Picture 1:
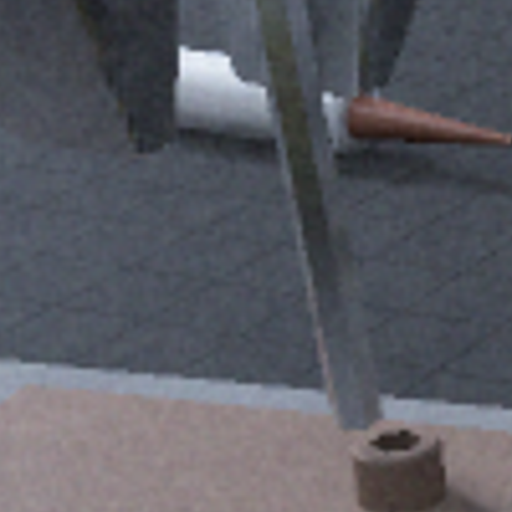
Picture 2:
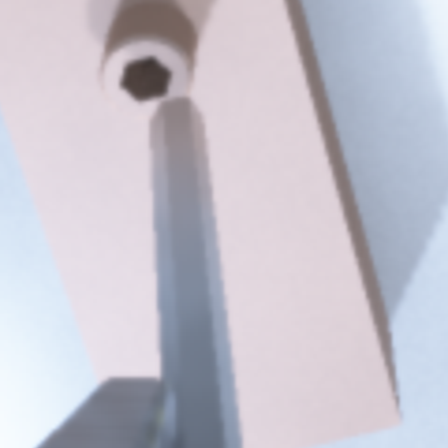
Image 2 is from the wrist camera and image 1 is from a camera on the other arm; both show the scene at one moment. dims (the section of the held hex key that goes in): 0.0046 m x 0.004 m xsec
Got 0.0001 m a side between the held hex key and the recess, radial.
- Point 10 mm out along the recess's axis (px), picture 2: (132, 157)
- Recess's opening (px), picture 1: (395, 441)
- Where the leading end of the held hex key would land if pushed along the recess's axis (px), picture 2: (178, 95)
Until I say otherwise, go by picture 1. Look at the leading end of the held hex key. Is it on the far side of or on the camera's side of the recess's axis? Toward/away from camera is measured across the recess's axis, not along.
Camera's side
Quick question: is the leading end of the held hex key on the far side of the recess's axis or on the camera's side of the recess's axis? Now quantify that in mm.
Camera's side, 1.0 mm
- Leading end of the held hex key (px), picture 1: (358, 420)
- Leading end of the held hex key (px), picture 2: (176, 116)
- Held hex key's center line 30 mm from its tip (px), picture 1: (298, 115)
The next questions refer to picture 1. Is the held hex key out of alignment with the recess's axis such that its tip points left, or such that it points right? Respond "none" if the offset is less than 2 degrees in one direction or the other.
Right
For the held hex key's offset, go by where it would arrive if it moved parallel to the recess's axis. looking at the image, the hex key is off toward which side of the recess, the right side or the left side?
the left side
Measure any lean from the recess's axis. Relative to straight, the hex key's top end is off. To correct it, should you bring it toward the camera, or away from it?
away
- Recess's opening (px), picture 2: (145, 79)
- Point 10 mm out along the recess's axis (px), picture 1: (384, 340)
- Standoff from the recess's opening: 2.9 mm
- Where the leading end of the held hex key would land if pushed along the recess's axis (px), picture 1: (362, 449)
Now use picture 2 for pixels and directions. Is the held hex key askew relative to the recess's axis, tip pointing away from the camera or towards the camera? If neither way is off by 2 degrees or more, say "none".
Away
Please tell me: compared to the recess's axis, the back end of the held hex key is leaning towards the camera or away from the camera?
Towards
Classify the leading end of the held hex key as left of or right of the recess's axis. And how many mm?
Right, 3.0 mm
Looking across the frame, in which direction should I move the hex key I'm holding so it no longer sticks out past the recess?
To the left.
